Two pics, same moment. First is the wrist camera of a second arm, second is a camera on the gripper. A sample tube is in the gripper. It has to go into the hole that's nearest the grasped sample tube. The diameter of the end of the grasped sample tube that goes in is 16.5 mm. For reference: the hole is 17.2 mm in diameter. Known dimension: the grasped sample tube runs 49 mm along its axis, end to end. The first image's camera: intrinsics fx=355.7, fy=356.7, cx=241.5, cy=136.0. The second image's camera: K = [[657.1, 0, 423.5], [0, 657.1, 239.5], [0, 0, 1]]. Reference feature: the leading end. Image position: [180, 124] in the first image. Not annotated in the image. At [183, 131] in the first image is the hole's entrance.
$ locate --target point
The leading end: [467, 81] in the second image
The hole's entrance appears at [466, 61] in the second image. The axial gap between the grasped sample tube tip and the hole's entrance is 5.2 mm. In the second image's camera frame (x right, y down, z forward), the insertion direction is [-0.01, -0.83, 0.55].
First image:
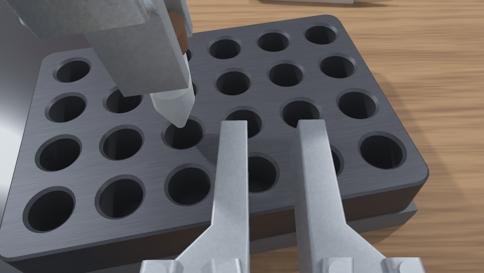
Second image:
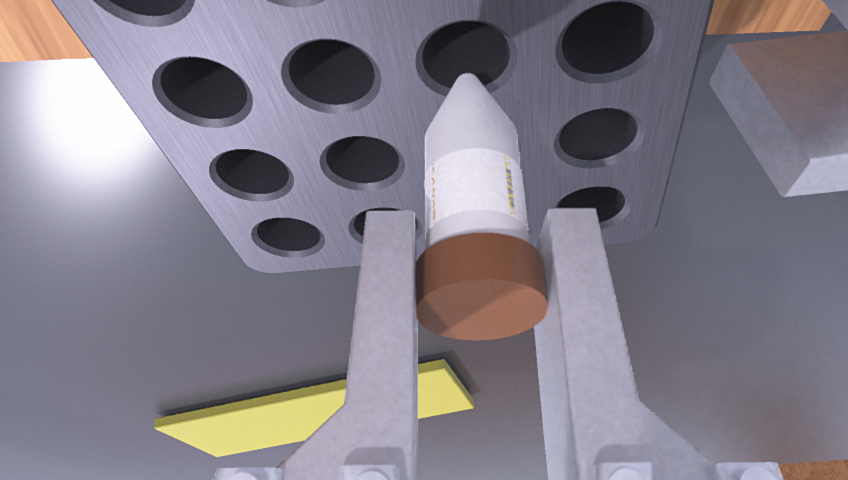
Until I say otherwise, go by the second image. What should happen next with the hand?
It's lined up and straight, so guide it straight in.

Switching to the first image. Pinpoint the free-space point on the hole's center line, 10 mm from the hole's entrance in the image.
[179, 116]

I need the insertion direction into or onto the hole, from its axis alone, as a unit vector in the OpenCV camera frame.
[0.04, 0.61, 0.79]

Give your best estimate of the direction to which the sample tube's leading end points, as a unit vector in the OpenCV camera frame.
[0.04, 0.61, 0.79]

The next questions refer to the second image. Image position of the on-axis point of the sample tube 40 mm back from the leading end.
[478, 260]

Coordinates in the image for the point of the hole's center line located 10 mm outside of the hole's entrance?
[468, 98]

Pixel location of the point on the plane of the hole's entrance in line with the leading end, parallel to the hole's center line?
[466, 63]

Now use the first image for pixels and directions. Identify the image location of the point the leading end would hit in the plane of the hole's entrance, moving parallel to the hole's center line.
[182, 131]
